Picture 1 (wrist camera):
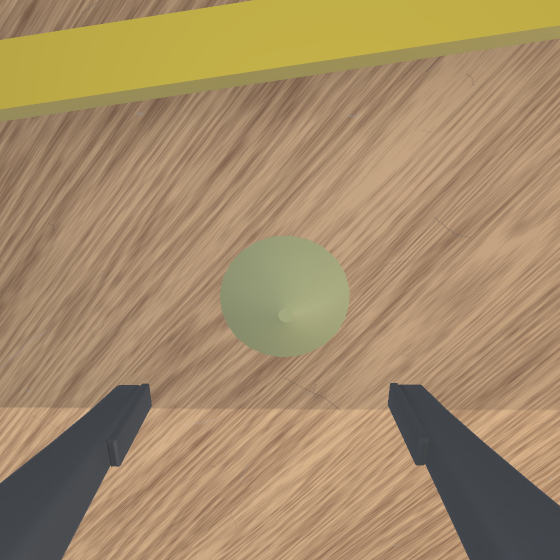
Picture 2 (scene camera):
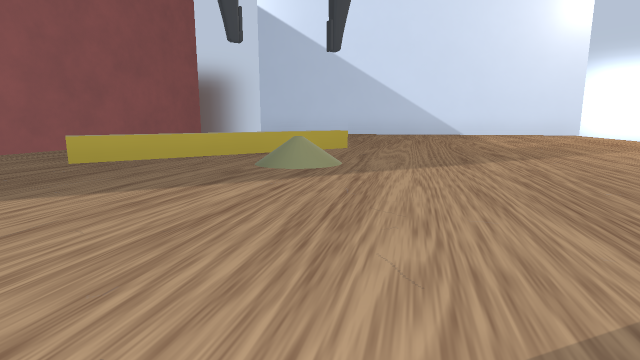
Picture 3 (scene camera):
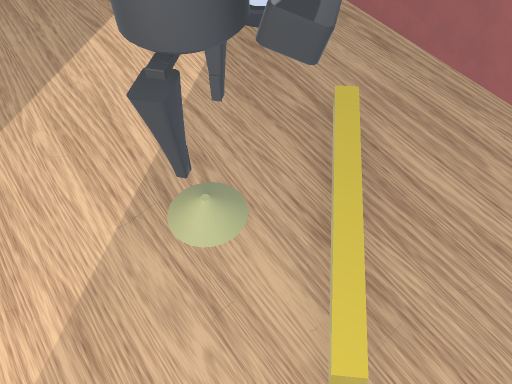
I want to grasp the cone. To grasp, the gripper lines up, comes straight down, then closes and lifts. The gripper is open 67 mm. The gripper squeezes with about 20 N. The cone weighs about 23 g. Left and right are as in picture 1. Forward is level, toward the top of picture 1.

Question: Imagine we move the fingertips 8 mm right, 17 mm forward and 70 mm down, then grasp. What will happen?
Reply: The fingers miss it, and close on air.
